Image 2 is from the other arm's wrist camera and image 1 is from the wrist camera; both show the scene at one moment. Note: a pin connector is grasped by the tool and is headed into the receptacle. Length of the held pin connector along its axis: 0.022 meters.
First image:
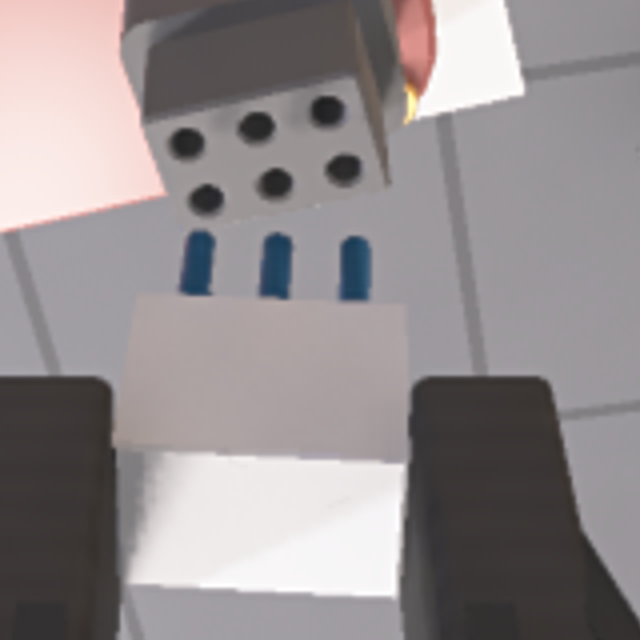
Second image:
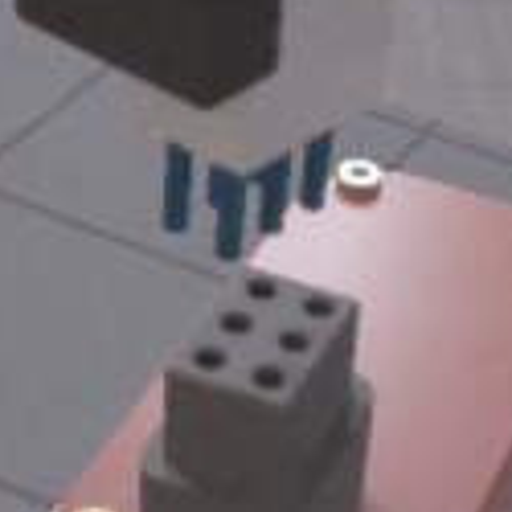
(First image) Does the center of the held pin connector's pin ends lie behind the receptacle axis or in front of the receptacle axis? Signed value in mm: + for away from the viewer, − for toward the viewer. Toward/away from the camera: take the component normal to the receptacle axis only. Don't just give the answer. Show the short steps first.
The first image: tip at (277,274), receptacle at (267,157)
The second image: tip at (244,215), receptacle at (265,331)
Let g be the gap along the axis, d the offset away from the first image's camera, and s the offset to the right in the first image
s ≈ 0.5 mm
In the first image it looks 7.8 mm out along the axis: 0.58 g + 0.81 d = 7.8
In the second image it looks -2.1 mm across the axis (right is positive): -0.82 d - 0.58 s = -2.1
Solving: g = 10.4 mm, d = 2.2 mm
=> 2.2
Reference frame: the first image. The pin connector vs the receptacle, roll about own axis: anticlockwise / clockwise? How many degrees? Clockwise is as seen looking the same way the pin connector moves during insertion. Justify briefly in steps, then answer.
Across its tip, its midline runs from (190,271) to (364,278)
Matched to the receptacle, that would run from (194,289) to (362,260)
So it's rolled about 16° clockwise
=> Clockwise, 16°
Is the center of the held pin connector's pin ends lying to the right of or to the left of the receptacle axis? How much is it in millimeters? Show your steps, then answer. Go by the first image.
Tip at (277,274), receptacle at (267,157)
Gap along the axis ≈ 10.2 mm
Pushed straight in, it lands at (274,182)
Its miss has a component of 7.2 px to the right
Scale that way ≈ 14.14 px/mm
Offset = 7.2 / 14.14 = 0.5 mm
=> Right, 0.5 mm
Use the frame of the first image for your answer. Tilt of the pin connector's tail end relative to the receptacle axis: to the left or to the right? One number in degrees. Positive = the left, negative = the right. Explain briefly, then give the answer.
Tip at (277,274)
20 mm back along its center line: (260,500)
If it were straight, that would be at (283,500)
The difference has a component of 23.3 px to the left
At about 17.62 px/mm, that's 23.3 / 17.62 = 1.3 mm
Its tail end leans asin(1.3 / 20) = 4° that way, so its tip points to the right
=> 4
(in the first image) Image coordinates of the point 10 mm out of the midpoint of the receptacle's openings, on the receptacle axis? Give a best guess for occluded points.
(269,246)
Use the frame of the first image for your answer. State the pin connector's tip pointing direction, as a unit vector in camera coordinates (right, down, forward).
[0.07, -0.53, 0.85]
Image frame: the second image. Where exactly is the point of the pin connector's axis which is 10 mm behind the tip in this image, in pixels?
(255,95)
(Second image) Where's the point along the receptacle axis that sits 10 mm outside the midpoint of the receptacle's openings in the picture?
(272,226)
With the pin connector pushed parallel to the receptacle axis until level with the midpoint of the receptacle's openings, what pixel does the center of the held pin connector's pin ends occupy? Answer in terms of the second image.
(239,323)
